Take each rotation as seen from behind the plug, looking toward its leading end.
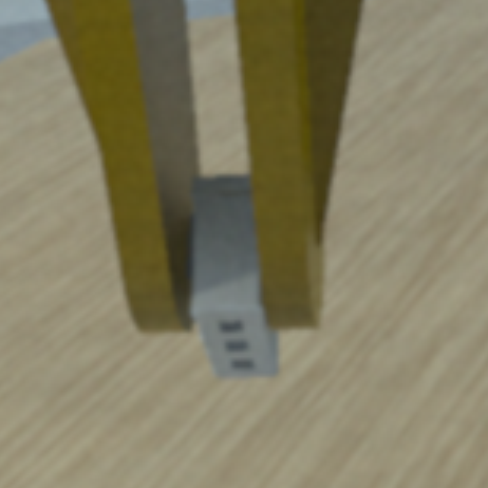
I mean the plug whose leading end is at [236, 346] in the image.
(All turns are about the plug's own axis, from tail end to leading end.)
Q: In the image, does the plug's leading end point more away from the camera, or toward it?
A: toward
